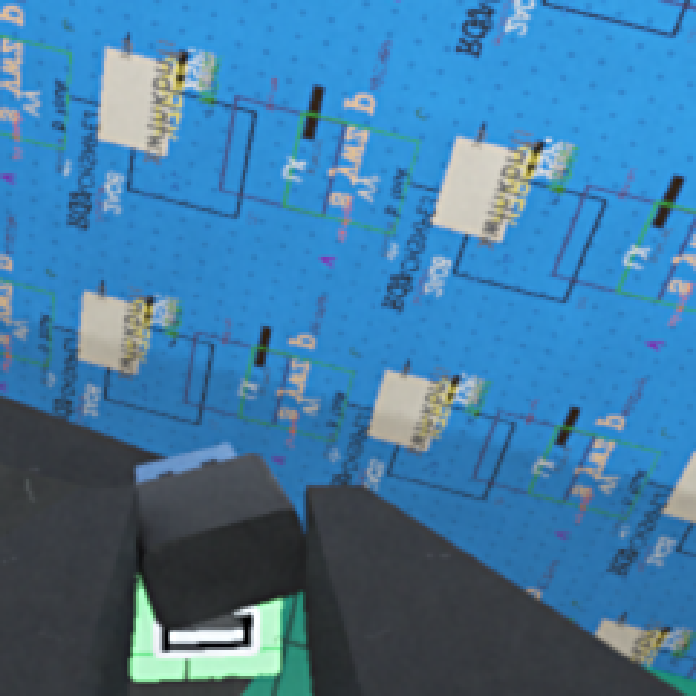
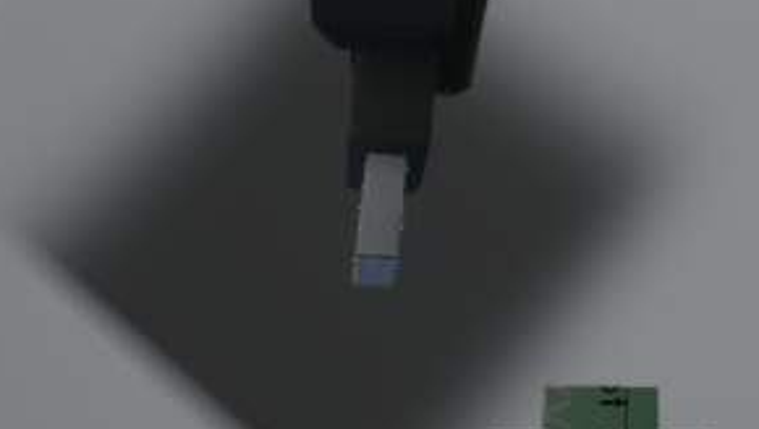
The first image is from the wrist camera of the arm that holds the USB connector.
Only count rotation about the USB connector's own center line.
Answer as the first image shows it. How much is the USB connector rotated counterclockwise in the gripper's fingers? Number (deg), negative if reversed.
12

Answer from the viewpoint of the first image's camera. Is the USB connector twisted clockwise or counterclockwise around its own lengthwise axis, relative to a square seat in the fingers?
Counterclockwise

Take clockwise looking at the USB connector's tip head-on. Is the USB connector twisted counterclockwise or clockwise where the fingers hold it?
Clockwise

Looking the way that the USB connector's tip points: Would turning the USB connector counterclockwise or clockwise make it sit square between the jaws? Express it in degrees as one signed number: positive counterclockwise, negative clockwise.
-12
